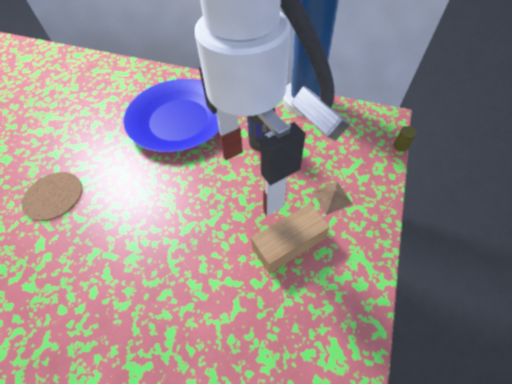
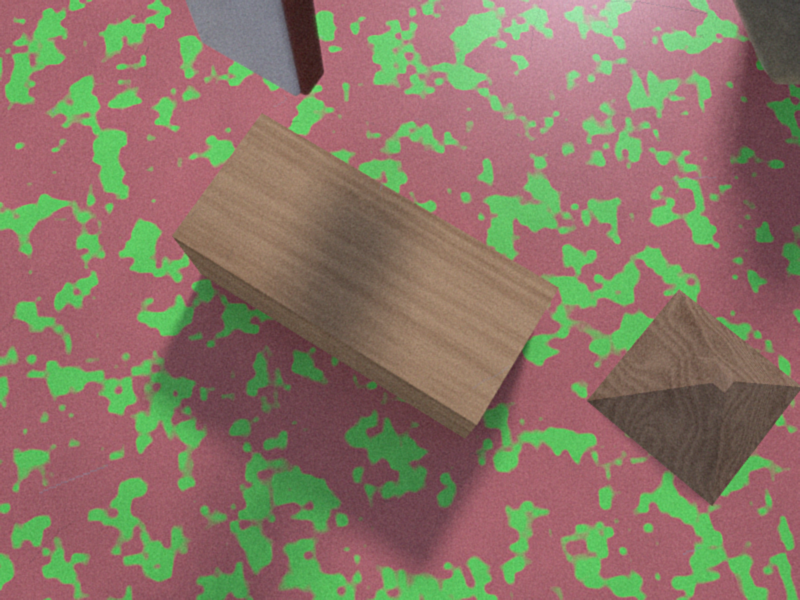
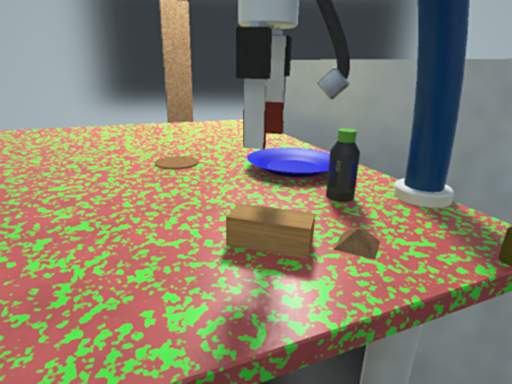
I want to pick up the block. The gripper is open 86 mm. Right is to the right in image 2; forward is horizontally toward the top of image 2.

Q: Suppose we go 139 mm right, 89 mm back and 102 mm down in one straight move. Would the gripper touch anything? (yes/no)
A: no
